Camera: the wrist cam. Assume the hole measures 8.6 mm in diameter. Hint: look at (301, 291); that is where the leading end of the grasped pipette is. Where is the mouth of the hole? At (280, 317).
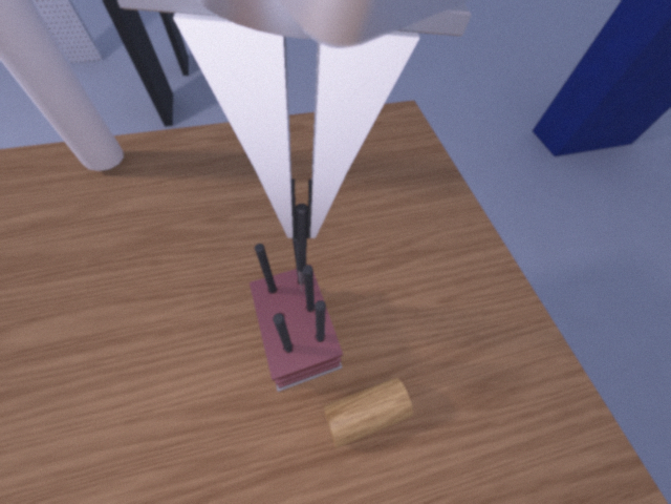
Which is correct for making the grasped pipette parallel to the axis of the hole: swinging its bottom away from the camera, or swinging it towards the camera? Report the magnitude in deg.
Towards, 1 degree
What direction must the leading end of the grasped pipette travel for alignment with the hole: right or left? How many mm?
Left, 21.4 mm
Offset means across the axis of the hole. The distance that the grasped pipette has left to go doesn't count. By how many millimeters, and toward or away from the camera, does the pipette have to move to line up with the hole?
14.0 mm toward the camera.
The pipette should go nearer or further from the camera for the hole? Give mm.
Nearer, 14.0 mm.
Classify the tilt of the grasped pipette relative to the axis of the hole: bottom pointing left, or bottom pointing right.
Left
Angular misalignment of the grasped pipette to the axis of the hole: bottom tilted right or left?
Left
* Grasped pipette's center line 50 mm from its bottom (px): (301, 262)
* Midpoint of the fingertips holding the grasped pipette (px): (301, 232)
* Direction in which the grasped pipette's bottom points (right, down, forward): [-0.09, 0.51, 0.85]
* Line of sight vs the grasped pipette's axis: 24 degrees
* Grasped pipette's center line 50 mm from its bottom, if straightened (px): (297, 262)
